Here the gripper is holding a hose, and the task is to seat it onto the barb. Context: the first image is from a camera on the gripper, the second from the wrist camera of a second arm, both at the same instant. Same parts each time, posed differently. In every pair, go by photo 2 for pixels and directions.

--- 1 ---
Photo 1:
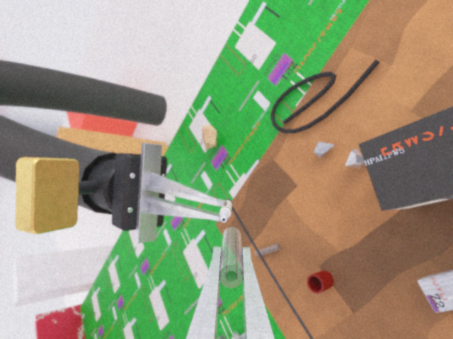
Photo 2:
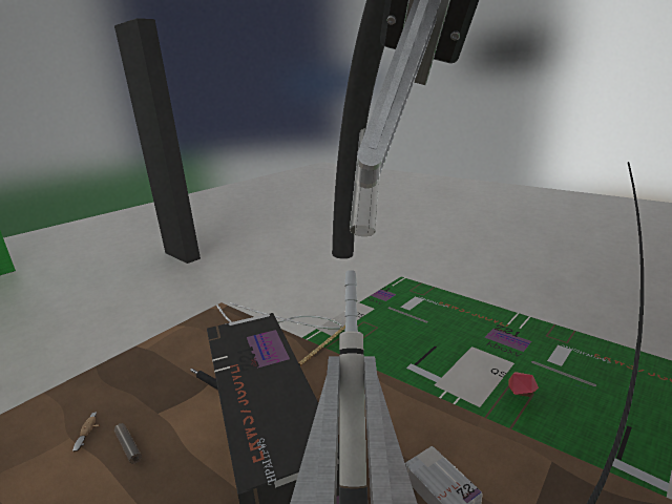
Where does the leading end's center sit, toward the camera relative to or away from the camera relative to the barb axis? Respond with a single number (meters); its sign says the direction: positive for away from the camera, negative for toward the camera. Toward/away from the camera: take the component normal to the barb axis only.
0.006
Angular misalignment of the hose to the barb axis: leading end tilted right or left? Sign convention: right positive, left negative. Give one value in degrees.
-6
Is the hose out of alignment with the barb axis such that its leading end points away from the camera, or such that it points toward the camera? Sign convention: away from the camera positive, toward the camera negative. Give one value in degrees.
-1
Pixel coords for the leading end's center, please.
[362, 231]
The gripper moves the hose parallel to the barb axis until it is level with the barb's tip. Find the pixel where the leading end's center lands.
[363, 277]

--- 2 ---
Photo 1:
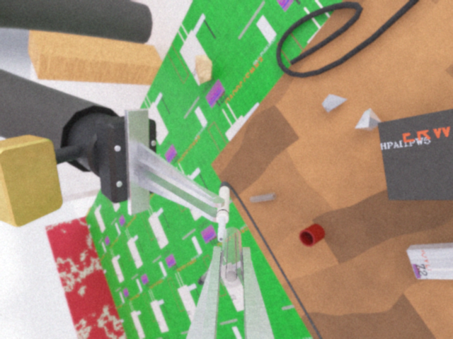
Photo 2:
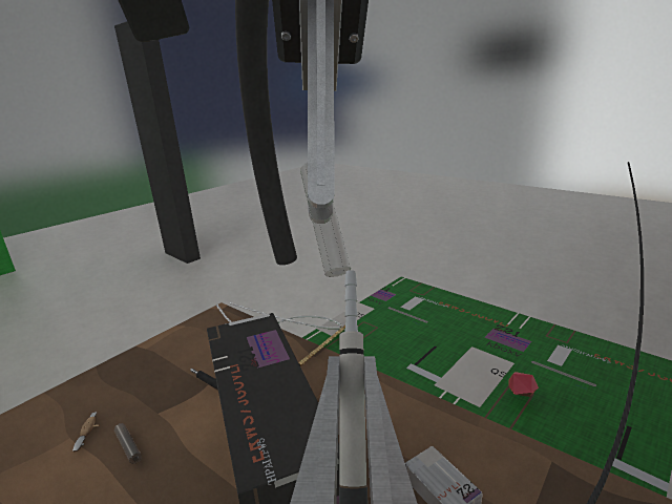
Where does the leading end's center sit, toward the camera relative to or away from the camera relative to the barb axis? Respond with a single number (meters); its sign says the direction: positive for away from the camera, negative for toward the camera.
0.006
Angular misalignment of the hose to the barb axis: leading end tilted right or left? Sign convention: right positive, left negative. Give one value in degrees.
13
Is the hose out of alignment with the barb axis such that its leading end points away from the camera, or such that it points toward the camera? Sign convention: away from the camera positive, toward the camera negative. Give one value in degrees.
1
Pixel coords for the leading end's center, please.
[338, 272]
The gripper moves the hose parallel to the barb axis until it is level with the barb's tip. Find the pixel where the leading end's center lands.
[338, 277]

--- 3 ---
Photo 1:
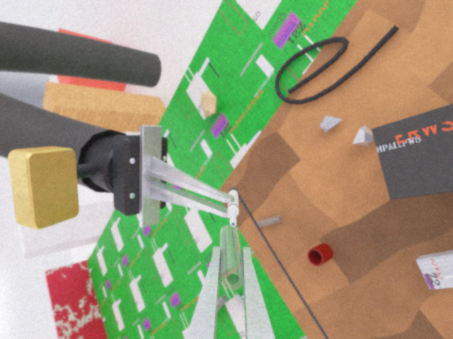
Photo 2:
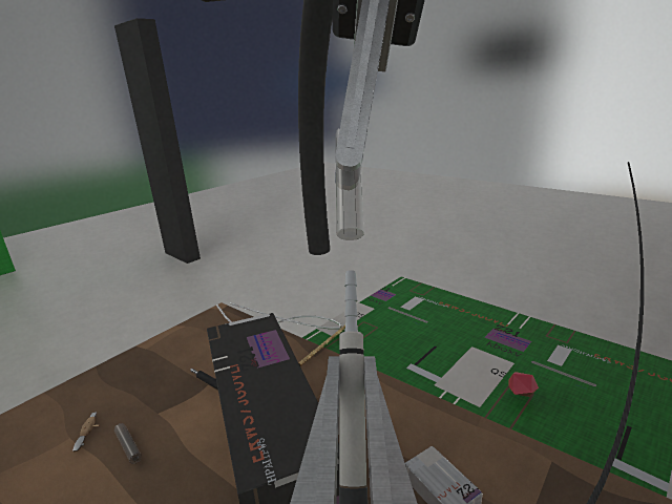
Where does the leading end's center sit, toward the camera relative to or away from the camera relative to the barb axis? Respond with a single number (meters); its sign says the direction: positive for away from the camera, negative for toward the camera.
-0.002
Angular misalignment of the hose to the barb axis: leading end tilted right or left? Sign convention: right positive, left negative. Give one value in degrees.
1
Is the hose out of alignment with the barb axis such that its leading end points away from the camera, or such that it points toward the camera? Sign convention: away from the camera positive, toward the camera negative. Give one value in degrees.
-3
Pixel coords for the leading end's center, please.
[350, 234]
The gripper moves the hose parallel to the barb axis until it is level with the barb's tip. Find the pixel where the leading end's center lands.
[350, 269]

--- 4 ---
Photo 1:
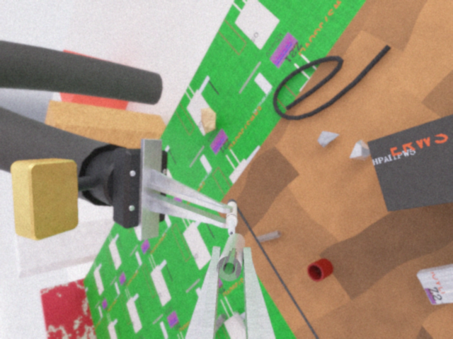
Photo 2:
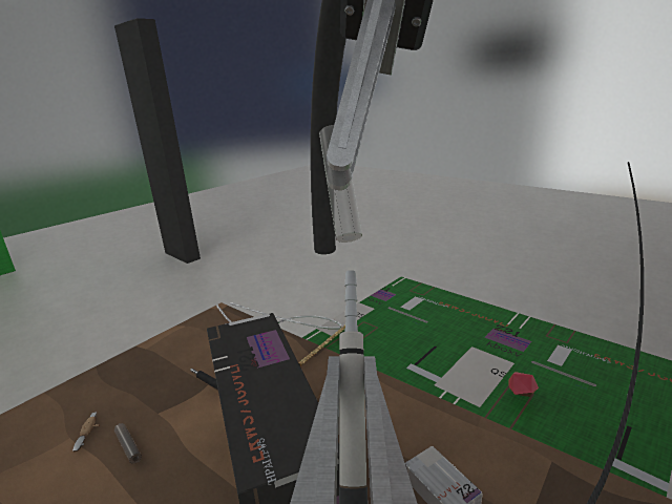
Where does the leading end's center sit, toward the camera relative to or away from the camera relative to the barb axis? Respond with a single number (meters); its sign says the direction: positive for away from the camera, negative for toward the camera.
0.003
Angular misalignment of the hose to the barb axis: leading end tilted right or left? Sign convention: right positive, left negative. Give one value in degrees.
8
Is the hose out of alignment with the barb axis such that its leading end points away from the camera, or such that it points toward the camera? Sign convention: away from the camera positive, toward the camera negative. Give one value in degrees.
5
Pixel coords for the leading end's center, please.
[349, 238]
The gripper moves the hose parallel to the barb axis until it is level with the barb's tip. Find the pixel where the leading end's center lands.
[349, 274]

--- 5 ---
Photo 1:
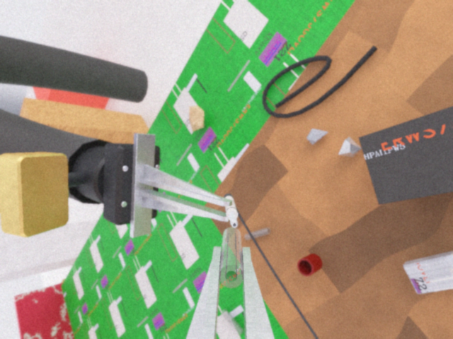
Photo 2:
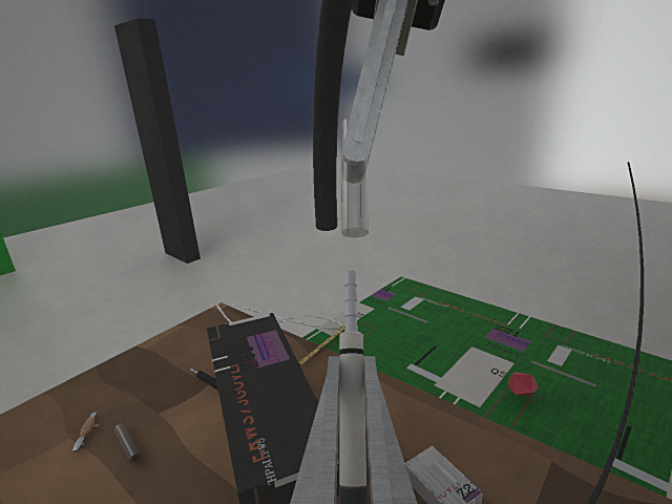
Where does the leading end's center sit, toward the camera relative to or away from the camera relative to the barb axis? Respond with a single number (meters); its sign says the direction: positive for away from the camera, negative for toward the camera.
-0.002
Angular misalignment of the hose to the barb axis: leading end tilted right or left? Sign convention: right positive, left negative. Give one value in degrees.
-1
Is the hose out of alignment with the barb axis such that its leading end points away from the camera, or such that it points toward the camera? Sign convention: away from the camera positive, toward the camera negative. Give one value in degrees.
4
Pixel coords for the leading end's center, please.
[354, 233]
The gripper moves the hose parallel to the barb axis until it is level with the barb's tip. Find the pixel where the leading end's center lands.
[355, 269]

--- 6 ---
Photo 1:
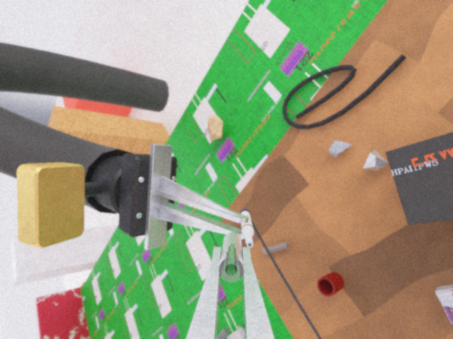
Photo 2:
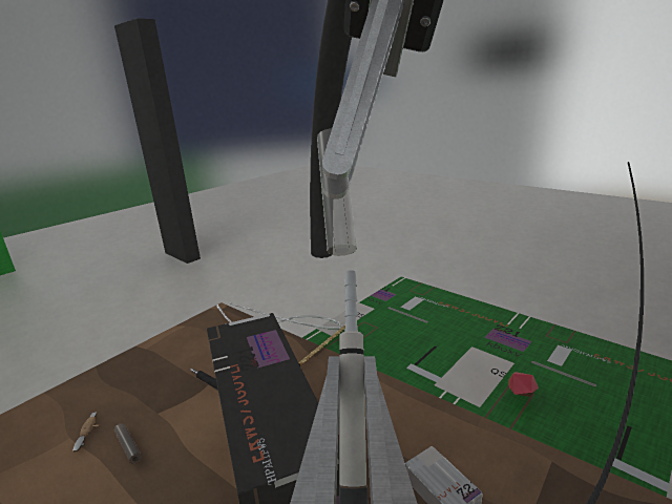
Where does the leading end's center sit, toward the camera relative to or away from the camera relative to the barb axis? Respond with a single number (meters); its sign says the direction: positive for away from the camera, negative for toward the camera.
-0.010
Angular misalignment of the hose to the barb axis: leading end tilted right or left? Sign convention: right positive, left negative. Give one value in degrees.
5
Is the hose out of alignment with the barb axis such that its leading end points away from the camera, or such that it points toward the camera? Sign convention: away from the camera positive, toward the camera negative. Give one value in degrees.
1
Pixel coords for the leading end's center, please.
[342, 250]
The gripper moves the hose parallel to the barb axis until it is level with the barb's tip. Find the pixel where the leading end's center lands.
[342, 261]
